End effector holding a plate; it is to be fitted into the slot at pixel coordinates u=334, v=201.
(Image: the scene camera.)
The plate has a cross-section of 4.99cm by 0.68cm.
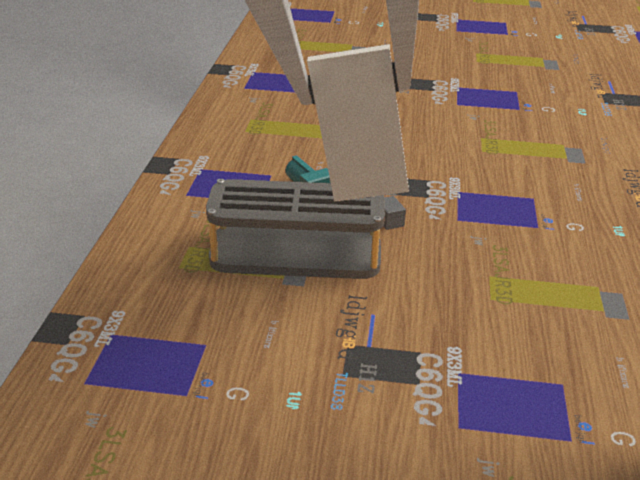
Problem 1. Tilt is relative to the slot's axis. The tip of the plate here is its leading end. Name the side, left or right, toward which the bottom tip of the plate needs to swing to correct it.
left
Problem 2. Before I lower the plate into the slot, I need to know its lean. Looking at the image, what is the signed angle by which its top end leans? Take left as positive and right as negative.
11°
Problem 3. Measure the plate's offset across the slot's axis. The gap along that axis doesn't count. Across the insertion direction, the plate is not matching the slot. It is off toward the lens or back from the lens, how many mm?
Toward the lens, 23.3 mm.
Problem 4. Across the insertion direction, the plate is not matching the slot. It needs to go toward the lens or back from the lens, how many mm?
Back from the lens, 23.3 mm.
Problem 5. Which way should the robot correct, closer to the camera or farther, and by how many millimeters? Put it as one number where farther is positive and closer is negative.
+23.3 mm
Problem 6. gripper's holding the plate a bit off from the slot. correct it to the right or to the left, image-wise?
to the left
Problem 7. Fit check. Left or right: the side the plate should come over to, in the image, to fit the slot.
Left
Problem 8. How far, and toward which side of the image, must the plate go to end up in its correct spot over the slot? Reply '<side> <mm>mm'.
left 25.2mm
